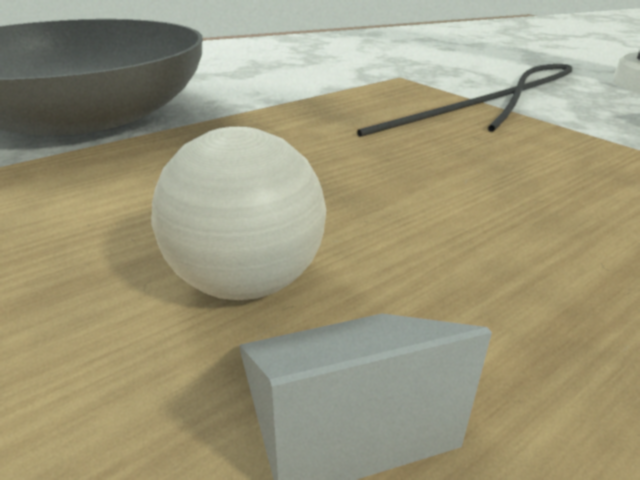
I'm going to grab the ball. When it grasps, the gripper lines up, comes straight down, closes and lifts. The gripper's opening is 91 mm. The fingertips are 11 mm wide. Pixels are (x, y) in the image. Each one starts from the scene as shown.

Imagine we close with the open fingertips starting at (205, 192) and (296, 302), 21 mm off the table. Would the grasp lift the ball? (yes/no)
yes

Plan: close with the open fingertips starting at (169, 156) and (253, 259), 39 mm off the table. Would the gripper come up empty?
No.

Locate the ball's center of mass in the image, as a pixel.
(240, 214)

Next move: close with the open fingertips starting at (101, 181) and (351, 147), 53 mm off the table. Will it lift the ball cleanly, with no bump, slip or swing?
No

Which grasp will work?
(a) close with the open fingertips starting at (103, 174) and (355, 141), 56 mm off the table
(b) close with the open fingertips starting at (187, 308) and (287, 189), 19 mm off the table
(b)
